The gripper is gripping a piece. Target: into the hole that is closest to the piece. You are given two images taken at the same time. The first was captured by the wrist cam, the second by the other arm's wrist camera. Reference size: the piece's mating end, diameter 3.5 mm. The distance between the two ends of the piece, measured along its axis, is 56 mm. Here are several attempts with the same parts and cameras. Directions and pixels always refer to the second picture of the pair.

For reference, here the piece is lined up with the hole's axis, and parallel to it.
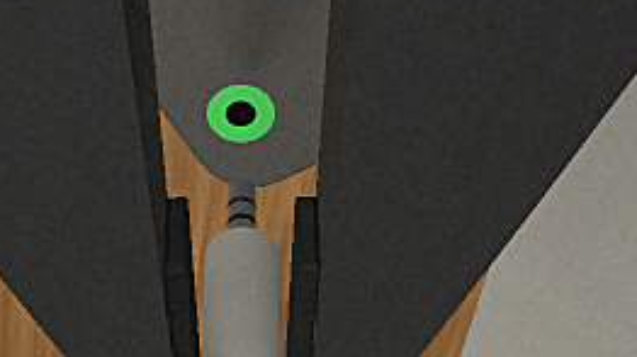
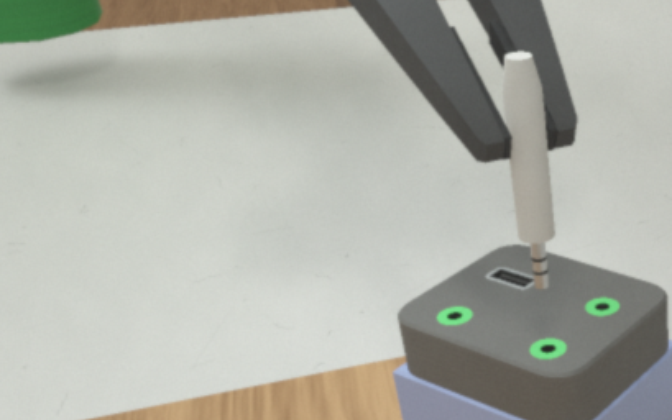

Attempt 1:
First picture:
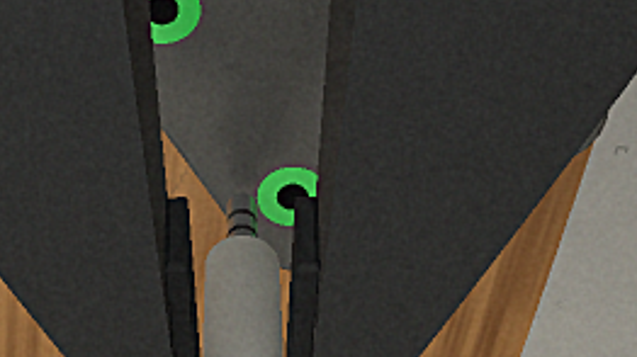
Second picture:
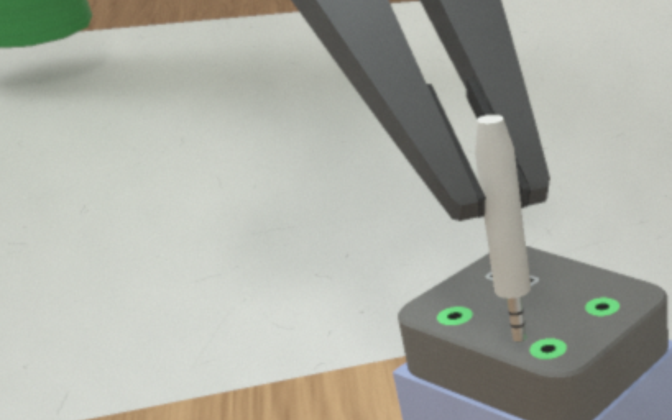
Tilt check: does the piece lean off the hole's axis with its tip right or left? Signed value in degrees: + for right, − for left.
1
